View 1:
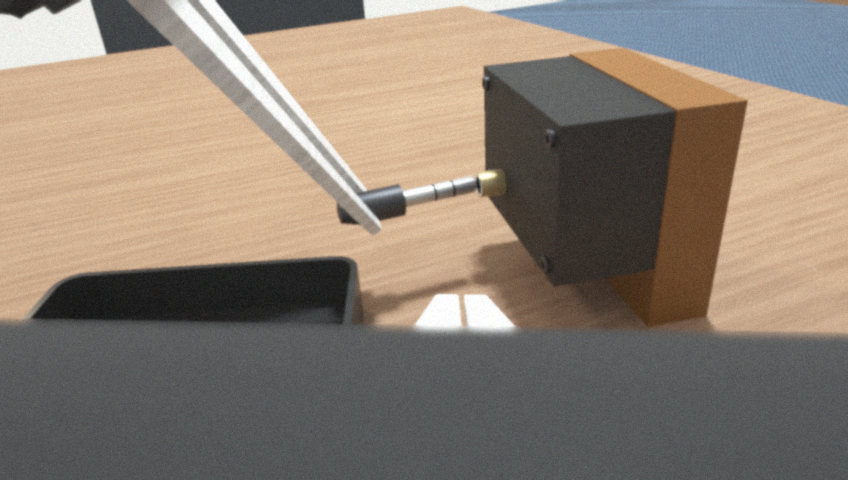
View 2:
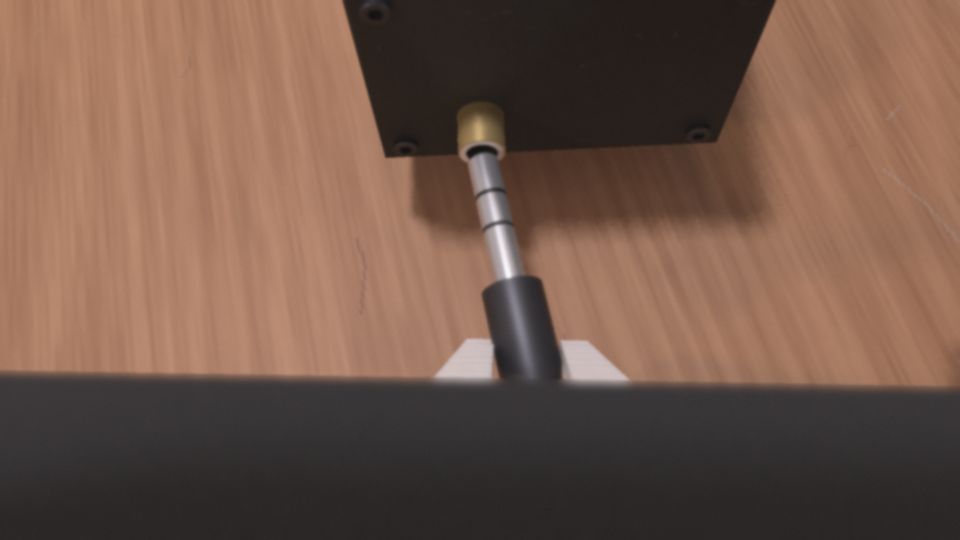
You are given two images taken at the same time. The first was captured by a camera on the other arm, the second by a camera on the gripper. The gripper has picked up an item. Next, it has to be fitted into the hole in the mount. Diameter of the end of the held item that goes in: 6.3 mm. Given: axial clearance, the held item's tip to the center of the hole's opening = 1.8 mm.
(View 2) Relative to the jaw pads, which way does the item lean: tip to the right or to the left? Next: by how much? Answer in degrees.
left, 12°
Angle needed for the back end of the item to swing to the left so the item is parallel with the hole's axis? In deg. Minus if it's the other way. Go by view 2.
9
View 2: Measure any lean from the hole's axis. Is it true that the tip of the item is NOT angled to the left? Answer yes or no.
no
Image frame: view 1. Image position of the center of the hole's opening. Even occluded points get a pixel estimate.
[478, 184]
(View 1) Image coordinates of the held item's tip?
[474, 183]
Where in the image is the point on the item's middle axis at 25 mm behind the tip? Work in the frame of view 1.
[413, 197]
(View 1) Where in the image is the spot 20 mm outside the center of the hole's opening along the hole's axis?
[428, 192]
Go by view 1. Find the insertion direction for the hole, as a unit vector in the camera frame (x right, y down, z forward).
[0.98, -0.15, 0.15]
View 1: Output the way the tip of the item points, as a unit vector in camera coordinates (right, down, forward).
[0.93, -0.22, 0.29]
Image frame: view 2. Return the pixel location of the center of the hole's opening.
[482, 153]
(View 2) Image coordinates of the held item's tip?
[482, 158]
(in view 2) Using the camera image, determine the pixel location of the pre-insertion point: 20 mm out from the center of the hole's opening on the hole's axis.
[485, 238]
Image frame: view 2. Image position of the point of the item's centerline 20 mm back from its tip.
[501, 243]
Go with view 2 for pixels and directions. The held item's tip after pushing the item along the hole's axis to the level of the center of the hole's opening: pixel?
[481, 151]
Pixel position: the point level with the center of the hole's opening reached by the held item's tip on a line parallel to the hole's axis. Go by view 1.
[478, 183]
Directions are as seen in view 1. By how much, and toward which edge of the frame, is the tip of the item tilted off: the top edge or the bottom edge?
4° toward the top edge
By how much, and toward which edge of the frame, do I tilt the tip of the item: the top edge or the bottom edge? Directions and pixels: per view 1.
4° toward the bottom edge
